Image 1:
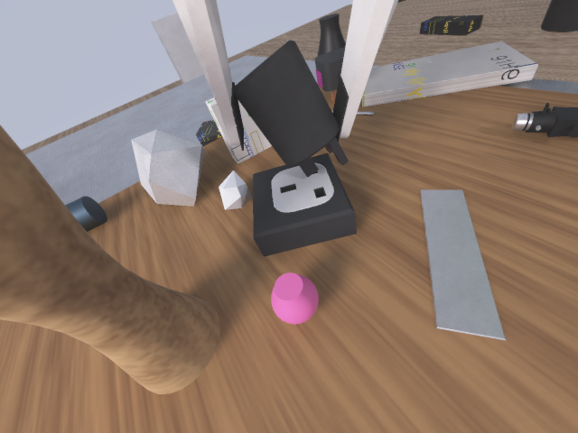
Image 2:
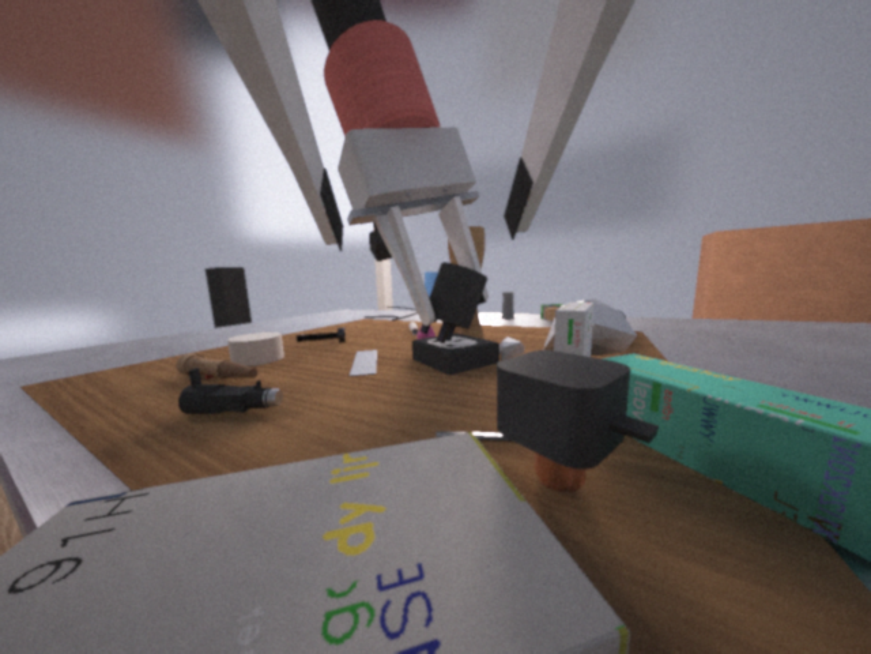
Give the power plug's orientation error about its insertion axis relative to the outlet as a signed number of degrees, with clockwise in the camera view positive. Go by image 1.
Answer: -7°

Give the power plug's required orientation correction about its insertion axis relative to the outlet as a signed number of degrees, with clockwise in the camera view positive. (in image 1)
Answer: 7°

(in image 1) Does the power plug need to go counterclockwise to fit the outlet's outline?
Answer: No

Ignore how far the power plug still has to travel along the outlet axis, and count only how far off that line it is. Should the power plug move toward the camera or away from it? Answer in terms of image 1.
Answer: toward

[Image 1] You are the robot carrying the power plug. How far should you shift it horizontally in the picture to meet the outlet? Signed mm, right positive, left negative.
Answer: -15.6 mm

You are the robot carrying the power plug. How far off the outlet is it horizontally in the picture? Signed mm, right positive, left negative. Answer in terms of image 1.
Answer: +15.6 mm

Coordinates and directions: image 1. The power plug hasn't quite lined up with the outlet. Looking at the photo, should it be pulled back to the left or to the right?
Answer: It should be pulled back to the left.

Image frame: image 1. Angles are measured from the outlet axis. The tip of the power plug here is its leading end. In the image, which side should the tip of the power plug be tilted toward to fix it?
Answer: Left

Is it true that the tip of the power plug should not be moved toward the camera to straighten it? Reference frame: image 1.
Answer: Yes

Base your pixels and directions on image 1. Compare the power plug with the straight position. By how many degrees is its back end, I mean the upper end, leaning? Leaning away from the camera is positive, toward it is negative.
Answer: +9°

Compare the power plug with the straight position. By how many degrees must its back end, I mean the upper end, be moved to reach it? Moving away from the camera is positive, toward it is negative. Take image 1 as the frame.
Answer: -9°
